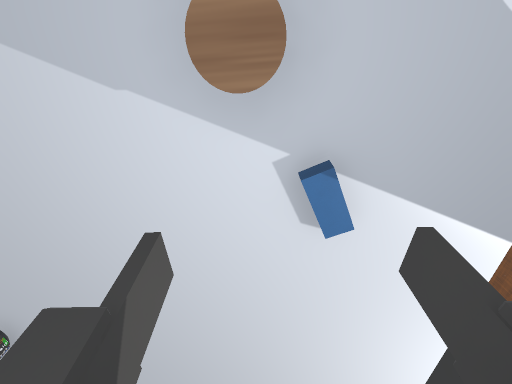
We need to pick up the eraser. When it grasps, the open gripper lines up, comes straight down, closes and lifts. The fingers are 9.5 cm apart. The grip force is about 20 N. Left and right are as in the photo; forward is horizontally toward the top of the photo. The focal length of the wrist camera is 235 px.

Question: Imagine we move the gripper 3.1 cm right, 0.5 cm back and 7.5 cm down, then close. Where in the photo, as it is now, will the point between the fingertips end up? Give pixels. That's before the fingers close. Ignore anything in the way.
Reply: (320, 177)

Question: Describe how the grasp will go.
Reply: It's held firmly, and lifts cleanly.

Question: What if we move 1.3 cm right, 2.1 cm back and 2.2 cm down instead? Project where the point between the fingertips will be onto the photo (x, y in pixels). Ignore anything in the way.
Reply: (304, 250)

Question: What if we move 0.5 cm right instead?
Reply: (298, 252)

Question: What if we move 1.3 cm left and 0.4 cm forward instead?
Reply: (254, 245)

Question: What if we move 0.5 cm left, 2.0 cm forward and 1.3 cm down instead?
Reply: (273, 191)

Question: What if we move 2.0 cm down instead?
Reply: (281, 221)

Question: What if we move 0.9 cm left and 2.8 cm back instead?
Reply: (263, 296)

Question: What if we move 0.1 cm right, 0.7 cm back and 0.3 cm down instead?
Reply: (285, 258)

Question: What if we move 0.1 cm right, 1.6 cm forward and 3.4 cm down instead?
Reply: (282, 178)
